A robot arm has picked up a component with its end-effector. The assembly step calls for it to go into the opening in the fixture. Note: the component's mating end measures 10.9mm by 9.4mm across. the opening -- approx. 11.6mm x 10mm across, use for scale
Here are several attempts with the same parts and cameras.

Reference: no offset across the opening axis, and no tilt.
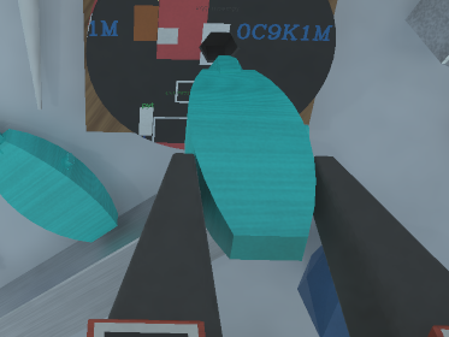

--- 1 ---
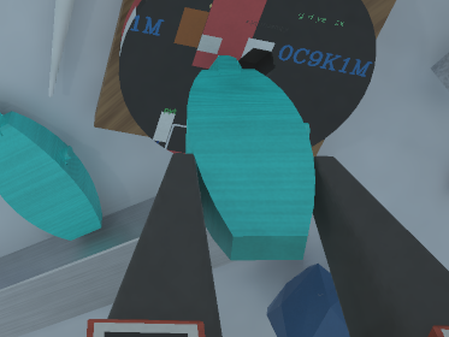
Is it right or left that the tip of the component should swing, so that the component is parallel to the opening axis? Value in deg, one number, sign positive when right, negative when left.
0.0
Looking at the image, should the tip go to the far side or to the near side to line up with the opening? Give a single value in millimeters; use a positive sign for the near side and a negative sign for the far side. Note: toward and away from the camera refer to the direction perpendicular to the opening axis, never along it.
-5.8
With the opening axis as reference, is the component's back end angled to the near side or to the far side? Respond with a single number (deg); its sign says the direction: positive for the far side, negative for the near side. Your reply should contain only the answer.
0.0

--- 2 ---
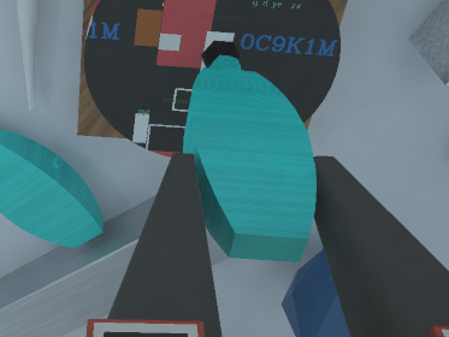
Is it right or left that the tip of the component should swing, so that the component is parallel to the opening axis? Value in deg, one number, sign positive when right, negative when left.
0.0
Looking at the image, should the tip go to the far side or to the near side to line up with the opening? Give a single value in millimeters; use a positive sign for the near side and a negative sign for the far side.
0.0
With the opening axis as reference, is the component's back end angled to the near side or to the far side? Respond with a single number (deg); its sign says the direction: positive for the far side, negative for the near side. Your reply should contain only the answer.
0.0
